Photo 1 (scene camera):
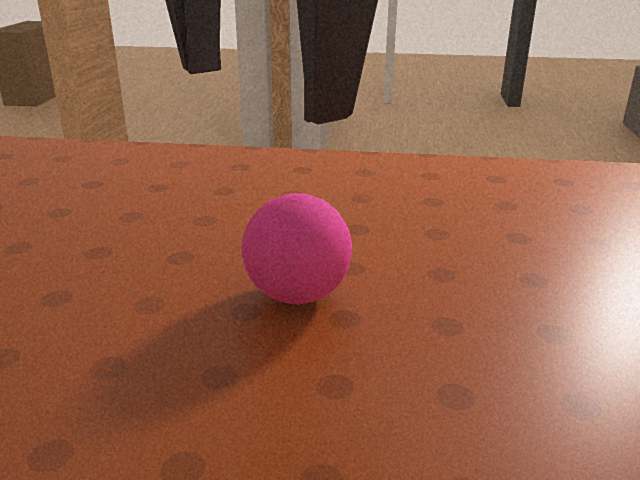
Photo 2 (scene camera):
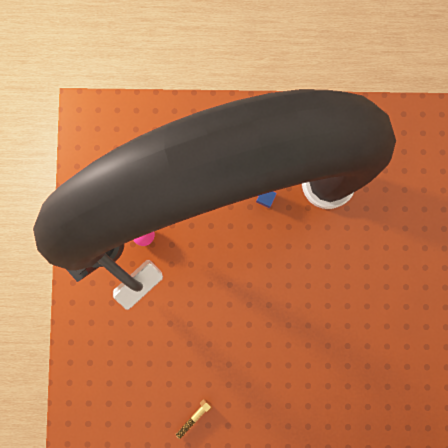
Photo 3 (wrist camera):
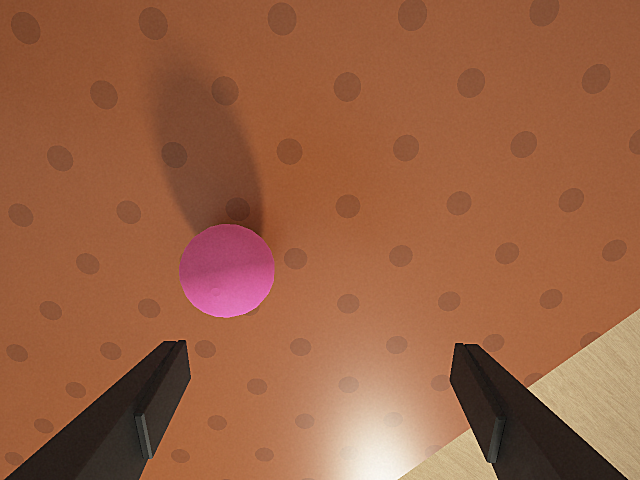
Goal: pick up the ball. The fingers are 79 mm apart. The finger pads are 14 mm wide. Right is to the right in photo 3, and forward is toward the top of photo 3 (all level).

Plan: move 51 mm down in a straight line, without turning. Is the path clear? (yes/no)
no
